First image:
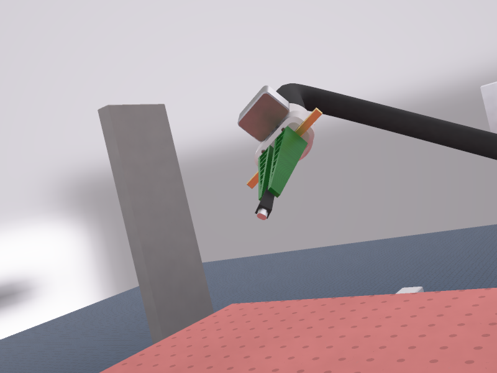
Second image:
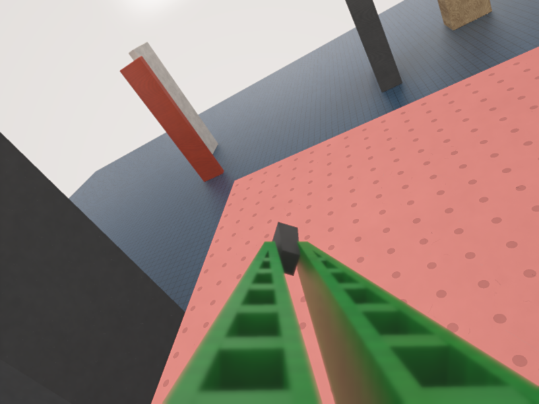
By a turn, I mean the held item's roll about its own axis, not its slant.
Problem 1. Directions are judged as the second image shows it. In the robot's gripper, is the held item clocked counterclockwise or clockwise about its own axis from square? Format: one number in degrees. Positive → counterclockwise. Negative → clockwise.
-16
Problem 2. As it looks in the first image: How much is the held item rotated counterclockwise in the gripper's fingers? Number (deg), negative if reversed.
16
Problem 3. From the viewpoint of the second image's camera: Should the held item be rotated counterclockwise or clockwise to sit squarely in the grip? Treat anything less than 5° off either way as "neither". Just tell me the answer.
Counterclockwise
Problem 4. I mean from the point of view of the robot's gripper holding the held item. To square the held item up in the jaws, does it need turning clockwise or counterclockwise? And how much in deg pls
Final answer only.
Counterclockwise, 16°
